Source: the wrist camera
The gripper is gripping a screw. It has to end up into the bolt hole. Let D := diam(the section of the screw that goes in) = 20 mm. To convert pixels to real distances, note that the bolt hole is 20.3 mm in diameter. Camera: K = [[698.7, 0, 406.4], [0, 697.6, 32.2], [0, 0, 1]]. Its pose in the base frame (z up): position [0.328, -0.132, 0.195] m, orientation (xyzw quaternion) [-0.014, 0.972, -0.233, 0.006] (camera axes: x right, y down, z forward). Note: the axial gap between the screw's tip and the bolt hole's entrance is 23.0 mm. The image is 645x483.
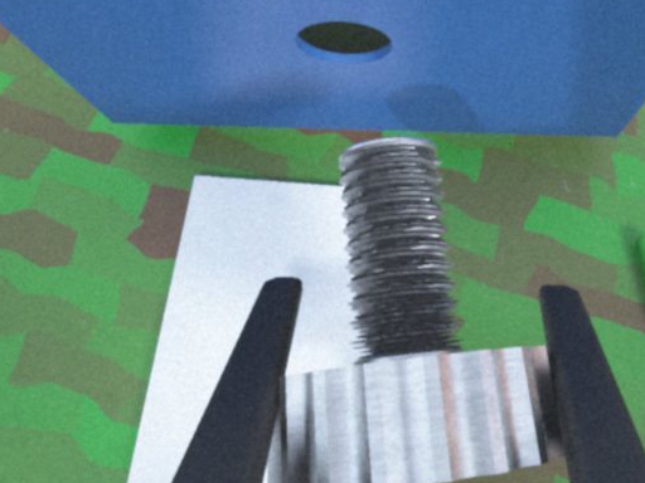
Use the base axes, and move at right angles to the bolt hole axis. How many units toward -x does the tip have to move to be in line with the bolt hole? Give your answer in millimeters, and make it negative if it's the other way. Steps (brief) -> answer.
Move to the right ≈ -10.2 mm, along [-1.00, 0.00, -0.08]
Move further from the camera ≈ 0.7 mm, along [0.08, 0.00, -1.00]
x: -10.2 × -1.0 + 0.7 × 0.08 = 10.3 mm
Answer: -10.3
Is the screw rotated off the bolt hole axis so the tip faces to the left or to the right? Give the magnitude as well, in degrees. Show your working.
Tip at (388, 151)
50 mm back along its center line: (417, 448)
If it were straight, that would be at (375, 450)
The difference has a component of 42.1 px to the right
At about 6.17 px/mm, that's 42.1 / 6.17 = 6.8 mm
Its tail end leans asin(6.8 / 50) = 8° that way, so its tip points to the left
Answer: 8° left
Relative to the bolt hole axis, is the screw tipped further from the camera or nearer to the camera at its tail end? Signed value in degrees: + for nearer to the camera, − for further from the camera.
1
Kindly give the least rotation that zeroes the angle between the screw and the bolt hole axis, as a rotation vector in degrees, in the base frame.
[0, 0, -8]
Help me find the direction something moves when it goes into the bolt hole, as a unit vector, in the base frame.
[0.00, -1.00, 0.00]
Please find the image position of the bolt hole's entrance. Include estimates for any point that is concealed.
(344, 44)
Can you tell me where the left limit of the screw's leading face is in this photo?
(341, 155)
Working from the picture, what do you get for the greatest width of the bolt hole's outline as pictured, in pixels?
97
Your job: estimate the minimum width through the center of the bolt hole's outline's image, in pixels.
42
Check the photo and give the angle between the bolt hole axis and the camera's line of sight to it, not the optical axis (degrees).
64
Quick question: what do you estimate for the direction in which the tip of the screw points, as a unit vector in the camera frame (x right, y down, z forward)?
[-0.11, -0.88, 0.45]
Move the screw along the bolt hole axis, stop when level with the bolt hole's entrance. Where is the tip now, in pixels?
(392, 45)
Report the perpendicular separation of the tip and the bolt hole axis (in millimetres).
10.2
